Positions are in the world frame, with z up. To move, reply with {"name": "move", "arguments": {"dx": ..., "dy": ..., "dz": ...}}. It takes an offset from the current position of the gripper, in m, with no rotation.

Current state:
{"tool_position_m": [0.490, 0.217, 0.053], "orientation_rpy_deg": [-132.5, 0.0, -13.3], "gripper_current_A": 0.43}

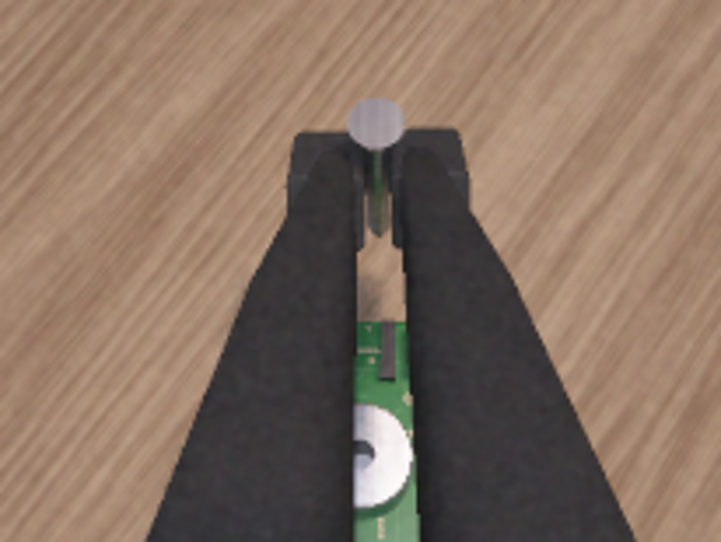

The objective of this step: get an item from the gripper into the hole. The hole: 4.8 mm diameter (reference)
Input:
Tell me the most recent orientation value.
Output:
[-132.5, 0.0, -13.3]
